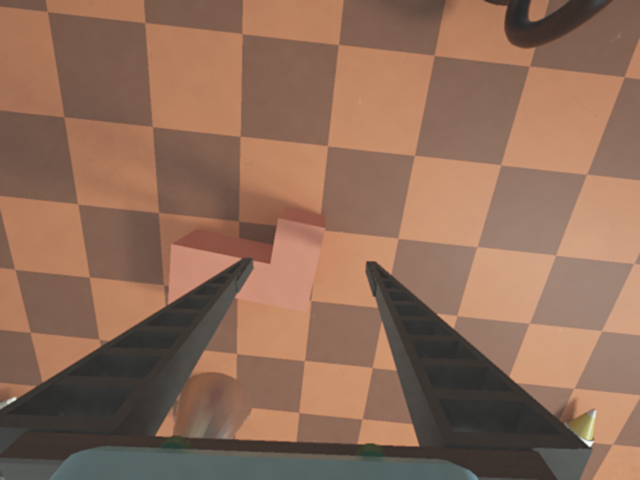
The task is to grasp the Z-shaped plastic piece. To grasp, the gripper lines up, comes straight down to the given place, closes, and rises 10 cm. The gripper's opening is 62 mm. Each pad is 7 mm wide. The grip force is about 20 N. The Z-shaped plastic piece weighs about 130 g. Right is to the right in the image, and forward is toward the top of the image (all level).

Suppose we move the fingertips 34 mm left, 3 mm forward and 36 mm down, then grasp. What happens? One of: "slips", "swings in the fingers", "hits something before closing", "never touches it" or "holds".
hits something before closing

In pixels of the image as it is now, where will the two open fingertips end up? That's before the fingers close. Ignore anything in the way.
(216, 239) and (308, 241)

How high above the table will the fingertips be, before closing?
13 mm

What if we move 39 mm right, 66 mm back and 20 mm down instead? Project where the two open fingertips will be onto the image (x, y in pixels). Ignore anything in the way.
(323, 341) and (413, 344)

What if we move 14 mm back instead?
(255, 285) and (364, 289)
